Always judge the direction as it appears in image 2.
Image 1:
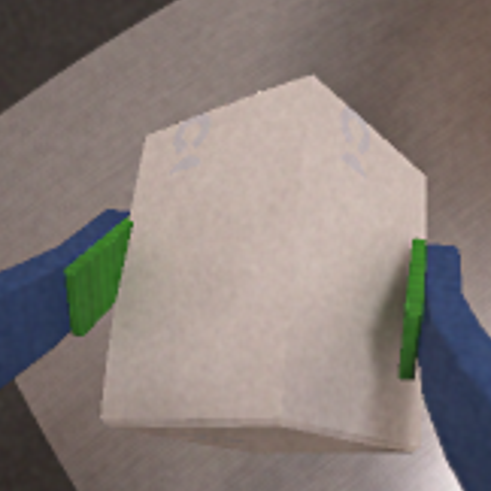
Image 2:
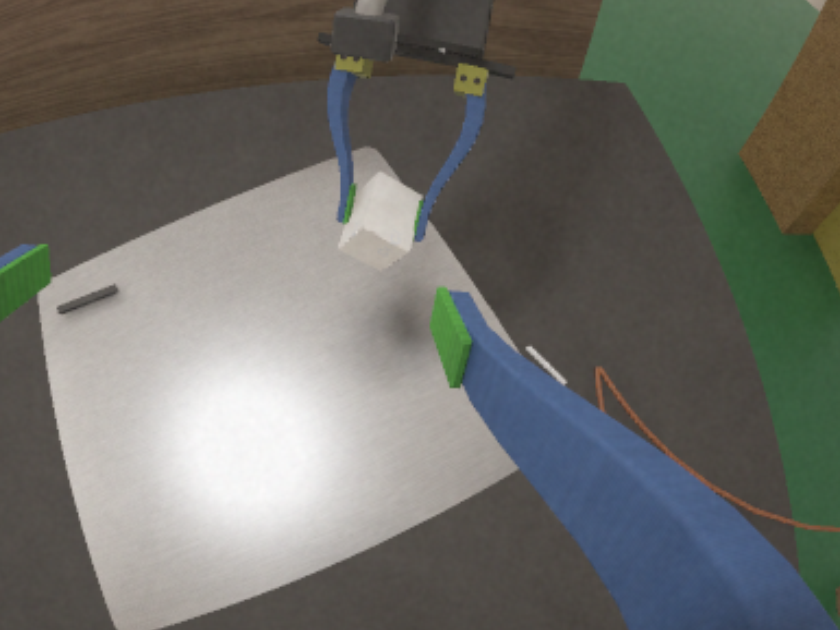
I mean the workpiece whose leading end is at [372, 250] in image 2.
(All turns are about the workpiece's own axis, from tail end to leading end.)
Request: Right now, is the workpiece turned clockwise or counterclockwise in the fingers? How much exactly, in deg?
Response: Clockwise, 30.9°
